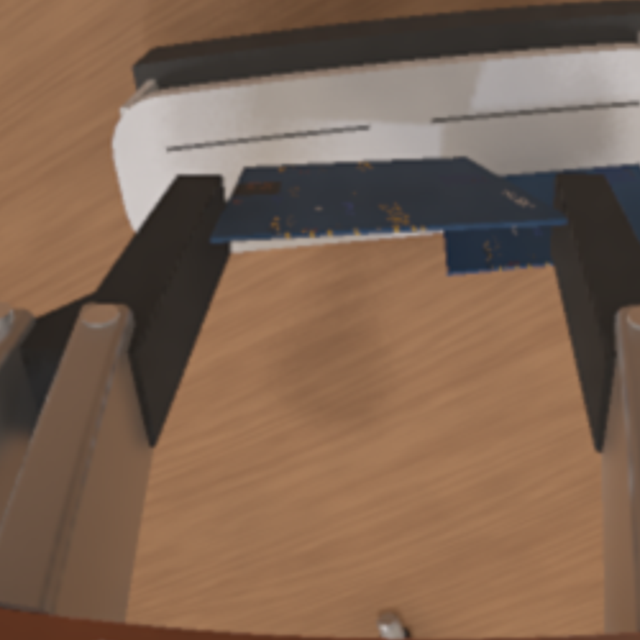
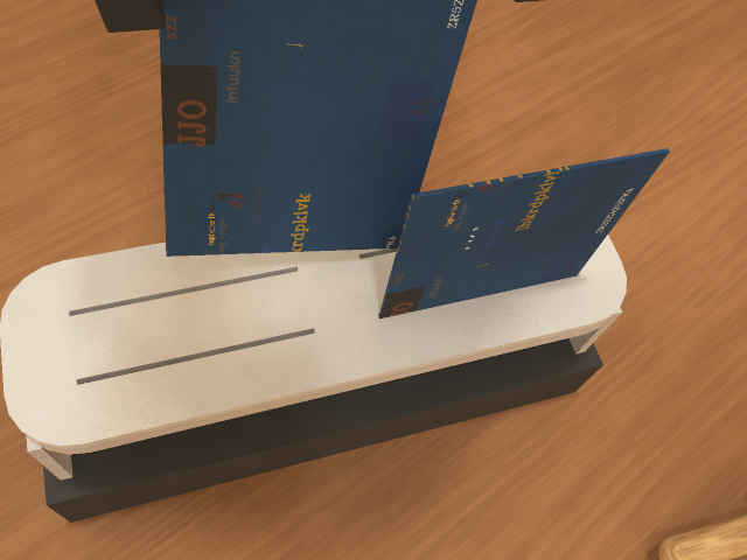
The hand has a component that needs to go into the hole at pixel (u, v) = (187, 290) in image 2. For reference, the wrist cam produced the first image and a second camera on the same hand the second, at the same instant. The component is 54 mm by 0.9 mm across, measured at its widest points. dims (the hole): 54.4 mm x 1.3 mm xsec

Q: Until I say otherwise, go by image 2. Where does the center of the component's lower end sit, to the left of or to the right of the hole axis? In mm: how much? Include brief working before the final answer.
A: Tip at [289, 251], hole at [187, 290]
Gap along the axis ≈ 15.7 mm
Pushed straight in, it lands at [289, 283]
Its miss has a component of 101.5 px right
Scale that way ≈ 4.18 px/mm
Offset = 101.5 / 4.18 = 24.3 mm
So: 24.3 mm right
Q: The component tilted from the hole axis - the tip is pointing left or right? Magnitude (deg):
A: 7° left
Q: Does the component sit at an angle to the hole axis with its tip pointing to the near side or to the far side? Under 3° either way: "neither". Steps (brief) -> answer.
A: Tip at [289, 251]
50 mm back along its center line: [318, 54]
If it were straight, that would be at [292, 100]
The difference has a component of 51.9 px to the far side
At about 4.42 px/mm, that's 51.9 / 4.42 = 11.7 mm
Its rear end leans asin(11.7 / 50) = 14° that way, so its tip points to the near side
So: Near side
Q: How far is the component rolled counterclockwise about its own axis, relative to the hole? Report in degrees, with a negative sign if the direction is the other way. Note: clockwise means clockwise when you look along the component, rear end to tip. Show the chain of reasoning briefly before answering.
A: Across its tip, its midline runs from [172, 255] to [396, 247]
Matched to the hole, that would run from [173, 263] to [393, 240]
So it's rolled about 5° clockwise
So: -5
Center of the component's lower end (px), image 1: [355, 162]
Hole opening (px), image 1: [265, 138]
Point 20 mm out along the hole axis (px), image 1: [253, 165]
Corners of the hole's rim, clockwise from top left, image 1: [168, 146], [365, 125], [366, 130], [169, 151]
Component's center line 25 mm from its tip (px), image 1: [363, 176]
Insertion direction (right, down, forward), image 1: [-0.03, -0.42, 0.91]
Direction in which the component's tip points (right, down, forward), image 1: [-0.15, -0.19, 0.97]
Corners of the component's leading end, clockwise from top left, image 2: [172, 253], [396, 246], [396, 248], [172, 256]
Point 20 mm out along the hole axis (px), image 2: [177, 248]
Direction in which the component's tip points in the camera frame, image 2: [-0.18, 0.67, 0.72]
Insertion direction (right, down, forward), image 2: [-0.11, 0.47, 0.88]
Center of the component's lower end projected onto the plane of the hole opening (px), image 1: [358, 141]
